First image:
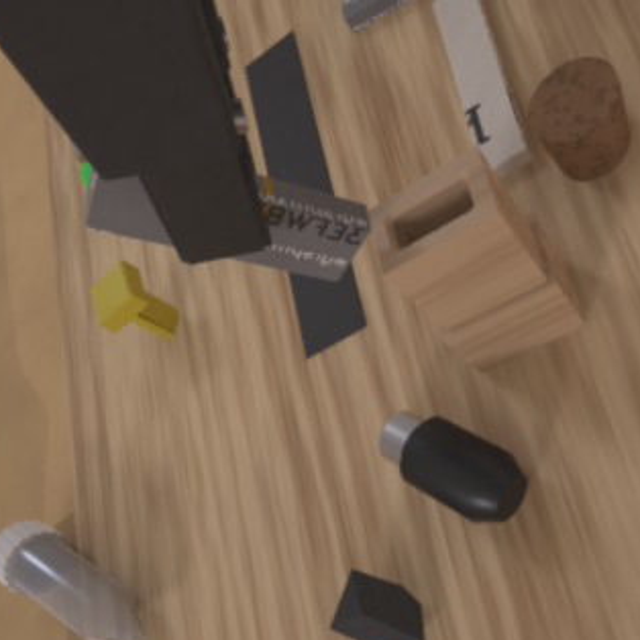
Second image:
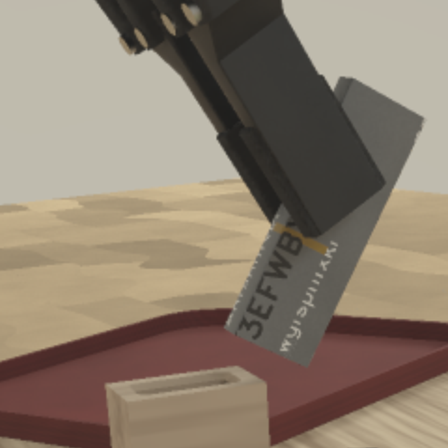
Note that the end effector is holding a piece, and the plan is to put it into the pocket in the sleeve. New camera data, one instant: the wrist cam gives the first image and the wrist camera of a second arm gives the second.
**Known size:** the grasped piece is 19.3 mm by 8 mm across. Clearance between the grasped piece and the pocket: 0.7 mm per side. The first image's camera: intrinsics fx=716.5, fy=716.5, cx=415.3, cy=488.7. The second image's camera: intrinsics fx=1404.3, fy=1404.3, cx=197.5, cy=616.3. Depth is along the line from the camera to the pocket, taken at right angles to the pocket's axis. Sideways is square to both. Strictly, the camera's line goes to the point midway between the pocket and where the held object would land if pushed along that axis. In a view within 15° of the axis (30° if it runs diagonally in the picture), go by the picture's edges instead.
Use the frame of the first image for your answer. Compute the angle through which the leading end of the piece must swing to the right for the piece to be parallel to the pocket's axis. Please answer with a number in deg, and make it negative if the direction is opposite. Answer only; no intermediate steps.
-26
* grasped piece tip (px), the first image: (350, 244)
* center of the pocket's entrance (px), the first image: (428, 211)
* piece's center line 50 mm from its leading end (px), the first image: (132, 190)
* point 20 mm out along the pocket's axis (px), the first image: (385, 161)
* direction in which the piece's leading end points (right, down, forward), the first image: [0.85, 0.04, 0.53]
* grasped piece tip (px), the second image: (265, 347)
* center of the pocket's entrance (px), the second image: (184, 383)
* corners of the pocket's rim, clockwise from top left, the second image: (133, 385), (223, 372), (236, 380), (144, 393)
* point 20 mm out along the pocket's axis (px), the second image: (177, 290)
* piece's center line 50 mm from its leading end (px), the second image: (367, 132)
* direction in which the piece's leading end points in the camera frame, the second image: [-0.42, 0.88, 0.24]
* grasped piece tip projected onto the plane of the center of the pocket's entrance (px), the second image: (267, 370)
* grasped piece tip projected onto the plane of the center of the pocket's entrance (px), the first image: (362, 254)
